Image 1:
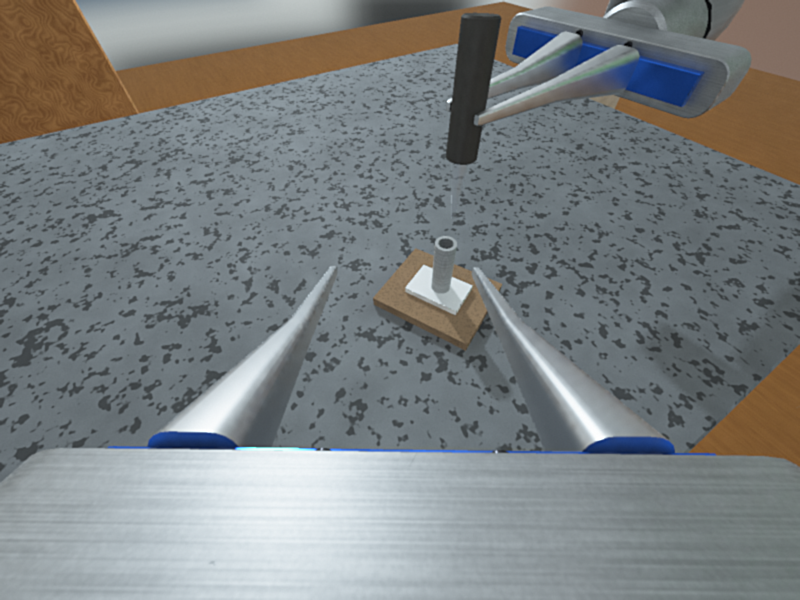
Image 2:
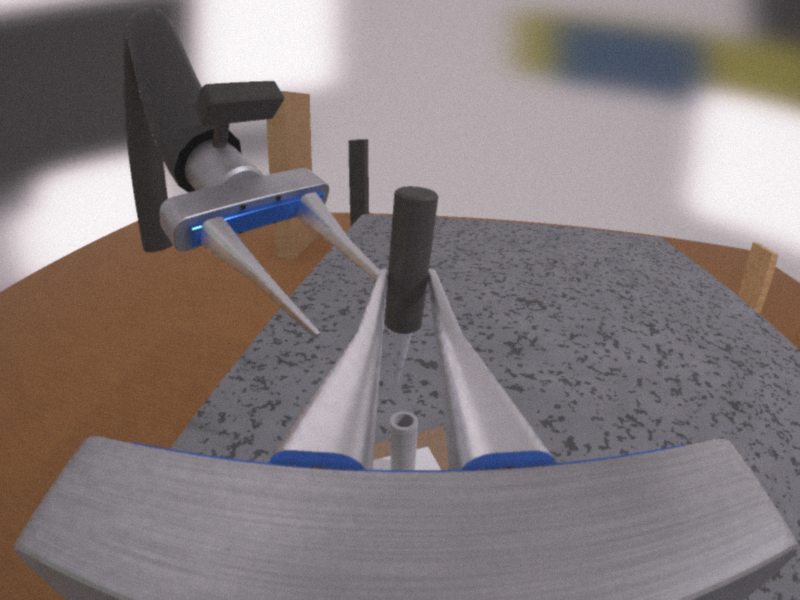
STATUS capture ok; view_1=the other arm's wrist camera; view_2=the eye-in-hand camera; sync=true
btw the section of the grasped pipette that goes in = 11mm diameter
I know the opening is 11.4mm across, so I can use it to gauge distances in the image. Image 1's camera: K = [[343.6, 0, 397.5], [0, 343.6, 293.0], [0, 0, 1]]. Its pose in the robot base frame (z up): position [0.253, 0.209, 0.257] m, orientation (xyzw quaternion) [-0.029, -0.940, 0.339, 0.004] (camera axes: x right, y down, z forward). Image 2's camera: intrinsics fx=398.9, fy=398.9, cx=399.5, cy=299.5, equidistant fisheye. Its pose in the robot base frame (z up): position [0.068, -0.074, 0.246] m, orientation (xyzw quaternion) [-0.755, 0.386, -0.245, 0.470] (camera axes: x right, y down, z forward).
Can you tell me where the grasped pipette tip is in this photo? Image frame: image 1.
(452, 218)

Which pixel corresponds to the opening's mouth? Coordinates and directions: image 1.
(446, 243)

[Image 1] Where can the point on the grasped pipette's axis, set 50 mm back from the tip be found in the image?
(463, 140)

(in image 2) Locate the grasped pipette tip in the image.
(396, 382)

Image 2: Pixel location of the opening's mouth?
(404, 420)

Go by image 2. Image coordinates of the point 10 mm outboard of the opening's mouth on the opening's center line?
(404, 407)

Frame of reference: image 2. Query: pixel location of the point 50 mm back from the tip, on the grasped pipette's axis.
(404, 305)

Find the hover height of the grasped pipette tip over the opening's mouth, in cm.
2.66 cm

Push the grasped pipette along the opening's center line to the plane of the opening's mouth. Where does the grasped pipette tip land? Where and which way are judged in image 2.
(396, 418)

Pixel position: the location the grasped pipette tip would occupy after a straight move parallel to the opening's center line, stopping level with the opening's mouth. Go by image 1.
(448, 247)

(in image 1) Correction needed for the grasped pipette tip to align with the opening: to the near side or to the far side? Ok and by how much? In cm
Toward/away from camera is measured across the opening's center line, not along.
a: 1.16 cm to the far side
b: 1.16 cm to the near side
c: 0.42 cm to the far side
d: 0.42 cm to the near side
c

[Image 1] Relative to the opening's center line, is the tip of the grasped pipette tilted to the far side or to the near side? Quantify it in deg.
near side, 7°

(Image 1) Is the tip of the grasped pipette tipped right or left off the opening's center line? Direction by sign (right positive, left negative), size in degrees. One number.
0

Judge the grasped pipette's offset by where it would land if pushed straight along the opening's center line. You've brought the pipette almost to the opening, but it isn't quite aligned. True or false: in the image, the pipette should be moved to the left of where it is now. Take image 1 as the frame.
True
